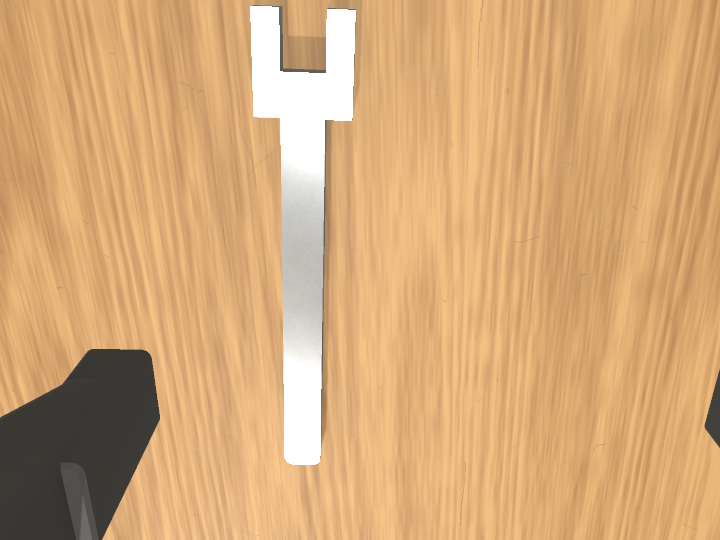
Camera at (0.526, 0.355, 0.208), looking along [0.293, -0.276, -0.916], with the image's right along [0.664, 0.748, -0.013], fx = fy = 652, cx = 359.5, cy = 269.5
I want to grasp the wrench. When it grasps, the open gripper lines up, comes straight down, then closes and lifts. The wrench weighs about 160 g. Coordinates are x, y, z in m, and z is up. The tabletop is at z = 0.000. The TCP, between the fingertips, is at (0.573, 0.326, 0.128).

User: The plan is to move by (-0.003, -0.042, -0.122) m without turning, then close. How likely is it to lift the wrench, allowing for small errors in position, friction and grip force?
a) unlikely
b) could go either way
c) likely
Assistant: b
